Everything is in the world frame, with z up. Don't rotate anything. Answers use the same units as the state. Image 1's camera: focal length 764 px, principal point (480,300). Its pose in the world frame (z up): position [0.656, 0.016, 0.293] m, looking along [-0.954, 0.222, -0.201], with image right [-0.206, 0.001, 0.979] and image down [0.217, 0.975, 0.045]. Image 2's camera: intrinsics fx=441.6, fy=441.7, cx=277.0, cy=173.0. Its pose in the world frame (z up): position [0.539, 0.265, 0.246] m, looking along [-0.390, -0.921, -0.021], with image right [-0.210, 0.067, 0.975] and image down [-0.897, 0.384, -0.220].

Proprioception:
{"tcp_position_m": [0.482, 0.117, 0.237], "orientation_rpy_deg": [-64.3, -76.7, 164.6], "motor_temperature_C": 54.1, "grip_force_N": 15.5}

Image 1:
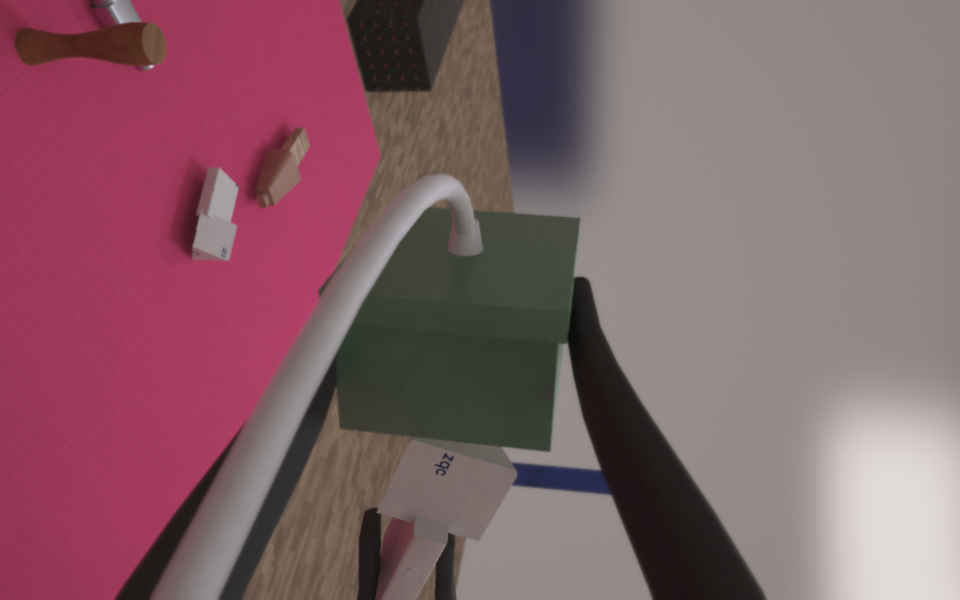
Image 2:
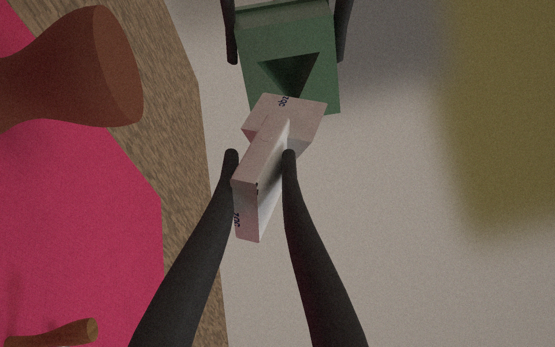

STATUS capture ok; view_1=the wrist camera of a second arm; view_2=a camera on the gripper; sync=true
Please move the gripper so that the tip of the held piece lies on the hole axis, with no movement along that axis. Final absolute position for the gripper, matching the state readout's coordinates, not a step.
[0.490, 0.119, 0.238]

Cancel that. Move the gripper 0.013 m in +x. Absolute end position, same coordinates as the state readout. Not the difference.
[0.495, 0.117, 0.237]
